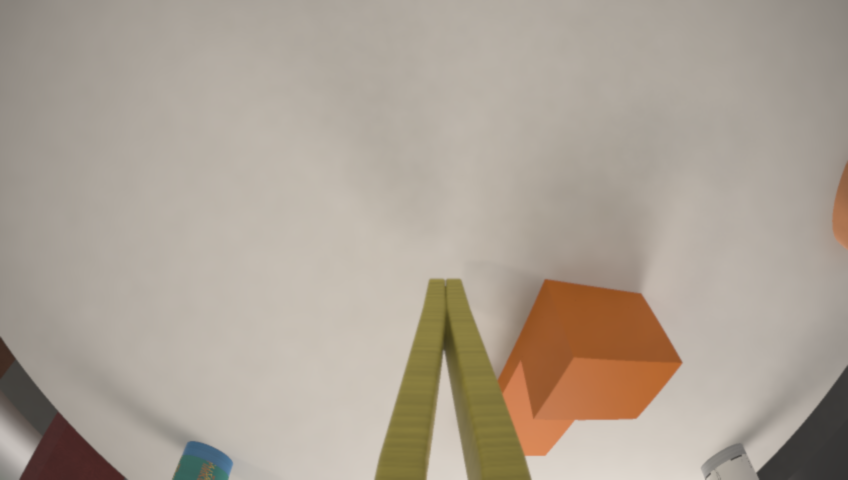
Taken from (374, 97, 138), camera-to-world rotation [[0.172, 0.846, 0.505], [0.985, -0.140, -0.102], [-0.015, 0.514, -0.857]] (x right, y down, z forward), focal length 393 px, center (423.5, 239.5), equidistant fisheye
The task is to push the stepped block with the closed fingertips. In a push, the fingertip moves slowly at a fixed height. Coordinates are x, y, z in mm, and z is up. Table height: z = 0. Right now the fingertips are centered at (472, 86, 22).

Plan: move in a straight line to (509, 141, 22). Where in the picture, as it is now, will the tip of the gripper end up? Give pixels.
(574, 346)

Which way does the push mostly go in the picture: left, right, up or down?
right

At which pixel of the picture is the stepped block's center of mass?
(566, 378)

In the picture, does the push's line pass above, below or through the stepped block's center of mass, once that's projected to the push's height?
Above it

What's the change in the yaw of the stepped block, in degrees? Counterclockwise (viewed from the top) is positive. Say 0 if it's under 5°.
-15
